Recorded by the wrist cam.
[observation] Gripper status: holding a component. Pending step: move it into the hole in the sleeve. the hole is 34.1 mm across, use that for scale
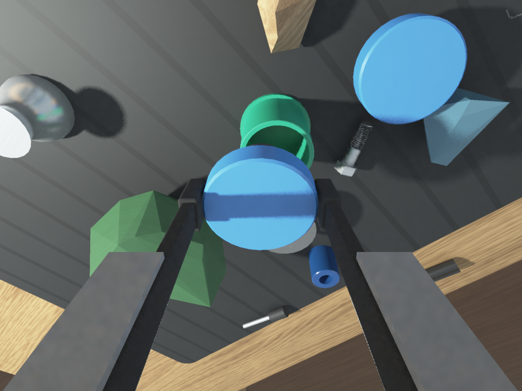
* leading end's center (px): [261, 167]
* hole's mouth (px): [276, 156]
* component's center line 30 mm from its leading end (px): [260, 205]
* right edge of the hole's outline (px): [309, 155]
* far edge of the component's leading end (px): [261, 190]
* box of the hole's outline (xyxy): [244, 125, 309, 183]
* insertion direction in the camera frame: [0.02, -0.59, 0.81]
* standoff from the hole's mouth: 12.8 mm
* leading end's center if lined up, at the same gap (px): [277, 168]
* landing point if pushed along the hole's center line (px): [261, 155]

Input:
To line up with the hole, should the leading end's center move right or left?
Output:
right

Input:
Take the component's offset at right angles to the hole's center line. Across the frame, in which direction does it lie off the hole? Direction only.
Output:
left
